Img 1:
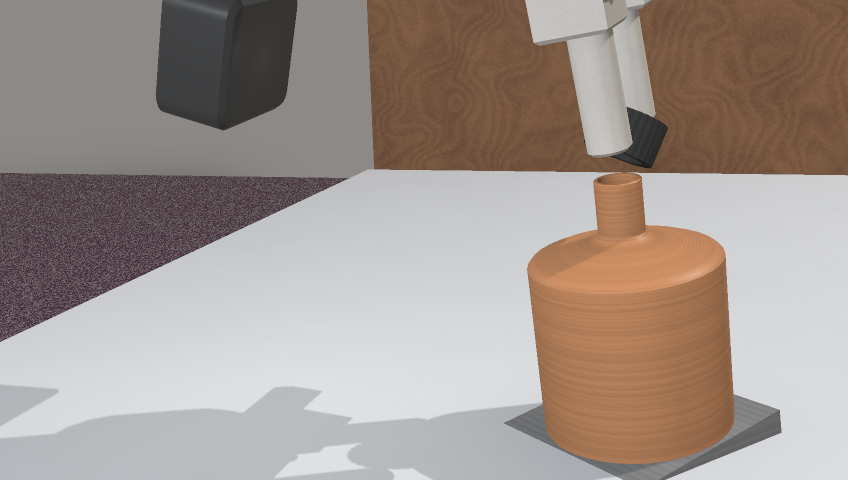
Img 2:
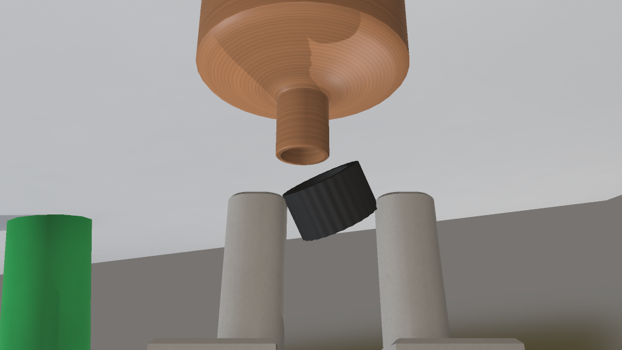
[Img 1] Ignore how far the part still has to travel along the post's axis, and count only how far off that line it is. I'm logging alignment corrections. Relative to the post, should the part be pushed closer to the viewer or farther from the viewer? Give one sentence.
It should be pushed closer to the viewer.
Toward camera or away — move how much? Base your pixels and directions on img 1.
4 mm toward the camera.
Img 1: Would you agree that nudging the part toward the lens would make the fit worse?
No
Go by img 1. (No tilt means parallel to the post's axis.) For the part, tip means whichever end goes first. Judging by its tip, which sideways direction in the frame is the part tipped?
Left
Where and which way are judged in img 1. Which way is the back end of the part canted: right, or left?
It's canted right.
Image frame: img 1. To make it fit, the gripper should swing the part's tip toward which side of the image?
Right
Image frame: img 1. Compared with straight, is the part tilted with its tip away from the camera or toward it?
It's tilted with its tip toward the camera.
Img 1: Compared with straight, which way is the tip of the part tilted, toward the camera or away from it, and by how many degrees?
Toward the camera, 21.2°
